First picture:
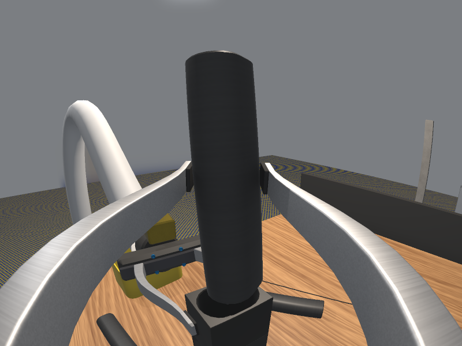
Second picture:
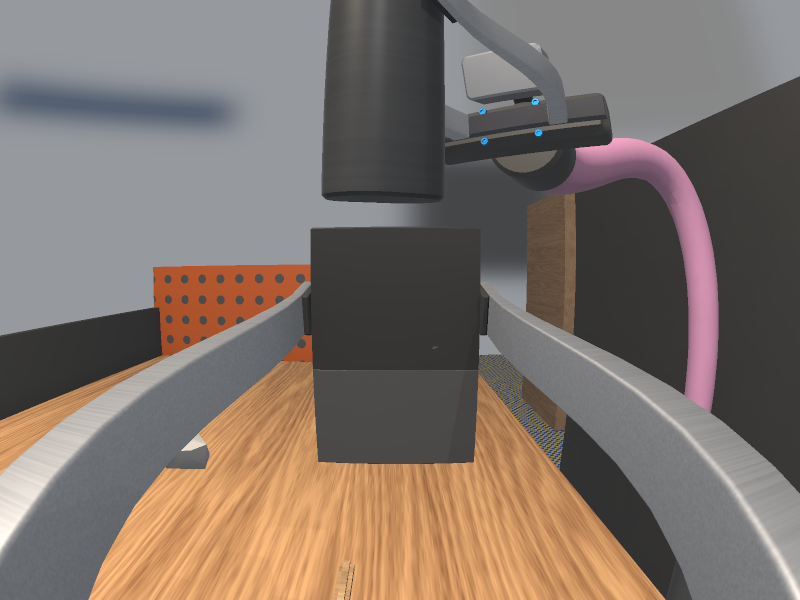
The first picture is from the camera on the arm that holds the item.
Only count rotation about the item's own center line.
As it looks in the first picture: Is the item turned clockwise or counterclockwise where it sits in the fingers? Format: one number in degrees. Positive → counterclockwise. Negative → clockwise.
-30

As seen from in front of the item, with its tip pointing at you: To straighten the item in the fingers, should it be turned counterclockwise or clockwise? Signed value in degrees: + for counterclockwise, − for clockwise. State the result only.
-30

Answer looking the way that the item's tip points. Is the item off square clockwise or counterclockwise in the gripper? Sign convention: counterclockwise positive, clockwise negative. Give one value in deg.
-30
